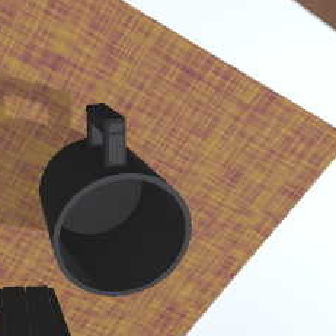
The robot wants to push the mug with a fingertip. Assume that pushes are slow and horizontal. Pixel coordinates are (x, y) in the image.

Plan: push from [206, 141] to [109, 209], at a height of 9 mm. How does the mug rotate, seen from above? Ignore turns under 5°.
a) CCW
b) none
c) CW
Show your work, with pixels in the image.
In the image, it goes mostly left.
The center of mass is at [102, 199]. Projected to the push's height, it's at [94, 185].
The push's line passes below the center of mass.
Pushing left, below the center of mass, turns it clockwise.
Answer: c
